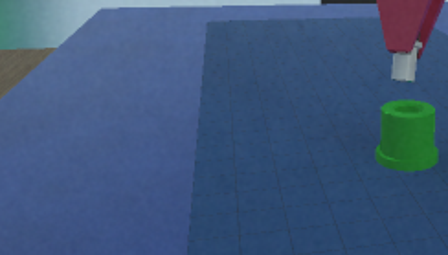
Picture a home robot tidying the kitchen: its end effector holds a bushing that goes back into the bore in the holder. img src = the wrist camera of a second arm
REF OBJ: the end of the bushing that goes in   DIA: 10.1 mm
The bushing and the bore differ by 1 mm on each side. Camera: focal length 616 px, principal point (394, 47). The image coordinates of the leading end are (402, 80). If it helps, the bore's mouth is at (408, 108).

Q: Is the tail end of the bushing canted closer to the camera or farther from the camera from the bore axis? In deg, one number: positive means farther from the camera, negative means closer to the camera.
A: +21
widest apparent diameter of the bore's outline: 27 px
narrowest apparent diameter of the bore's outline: 9 px
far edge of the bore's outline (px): (408, 103)
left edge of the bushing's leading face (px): (390, 79)
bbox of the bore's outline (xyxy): [394, 103, 422, 112]
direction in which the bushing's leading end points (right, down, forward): [-0.10, 0.99, -0.13]
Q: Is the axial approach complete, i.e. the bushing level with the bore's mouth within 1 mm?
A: no
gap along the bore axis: 14.0 mm
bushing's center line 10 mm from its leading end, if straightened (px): (403, 58)
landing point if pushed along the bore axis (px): (401, 111)
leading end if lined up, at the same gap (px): (409, 77)
